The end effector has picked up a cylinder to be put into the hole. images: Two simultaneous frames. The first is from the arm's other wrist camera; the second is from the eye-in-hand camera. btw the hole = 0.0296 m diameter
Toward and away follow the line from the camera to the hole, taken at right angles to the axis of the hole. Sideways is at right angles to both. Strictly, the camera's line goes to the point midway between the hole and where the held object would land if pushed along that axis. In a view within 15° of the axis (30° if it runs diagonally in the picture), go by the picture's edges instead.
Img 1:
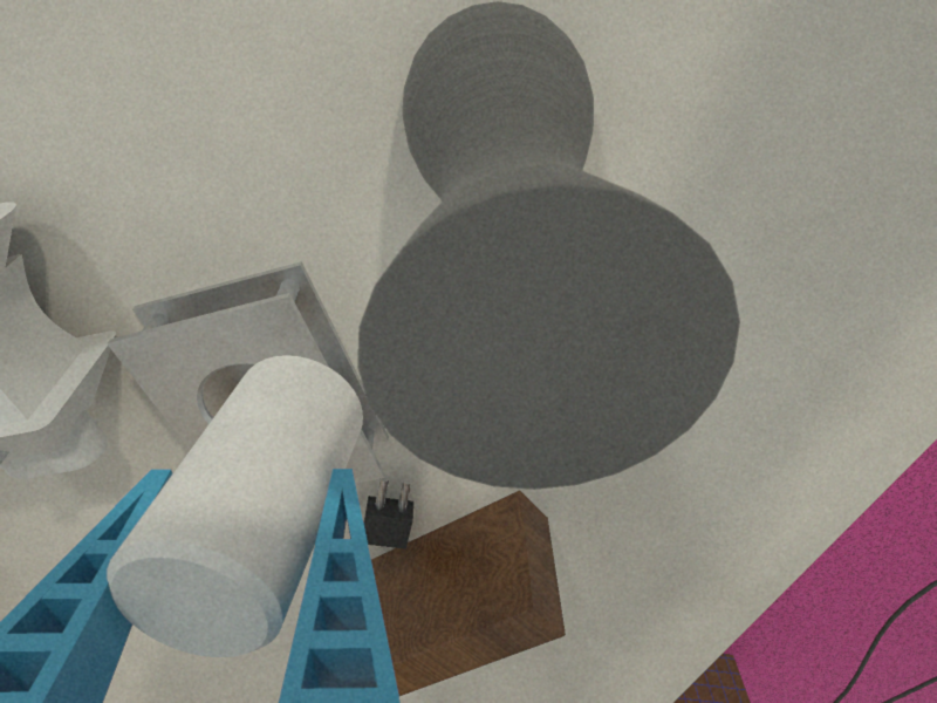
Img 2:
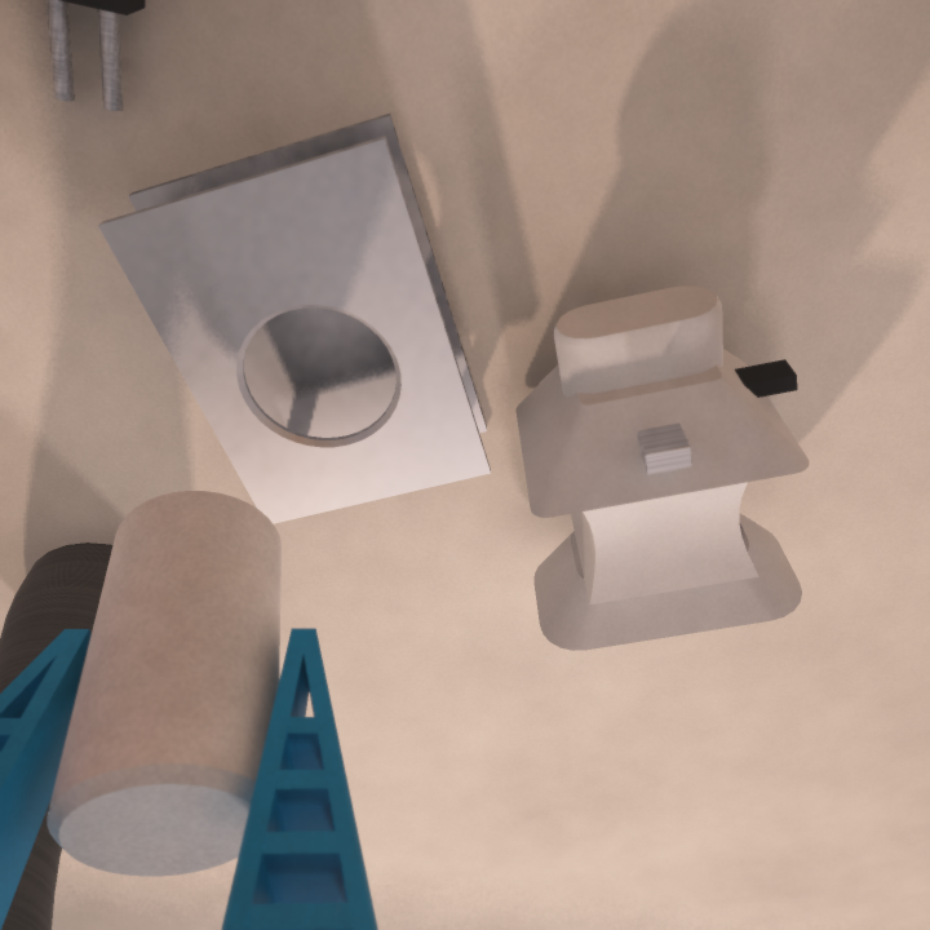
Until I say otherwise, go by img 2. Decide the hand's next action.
Tilt the cylinder's rear end 9° left, pivoting on its tip. Shift the cylinder 11.9 mm right and 27.9 mm closer to the camera. Then push it straight in.
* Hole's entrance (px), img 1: (254, 407)
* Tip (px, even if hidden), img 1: (303, 403)
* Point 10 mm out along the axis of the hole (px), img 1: (245, 432)
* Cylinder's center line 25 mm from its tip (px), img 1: (261, 480)
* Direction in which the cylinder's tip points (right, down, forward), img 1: [0.12, -0.53, 0.84]
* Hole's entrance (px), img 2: (319, 380)
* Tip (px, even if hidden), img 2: (201, 543)
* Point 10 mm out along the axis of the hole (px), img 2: (312, 408)
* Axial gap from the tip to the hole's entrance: 22.6 mm
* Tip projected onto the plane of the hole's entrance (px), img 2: (227, 470)
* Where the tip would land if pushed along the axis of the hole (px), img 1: (319, 345)
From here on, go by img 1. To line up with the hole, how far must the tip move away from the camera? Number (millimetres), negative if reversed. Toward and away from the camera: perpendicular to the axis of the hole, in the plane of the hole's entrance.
28.2
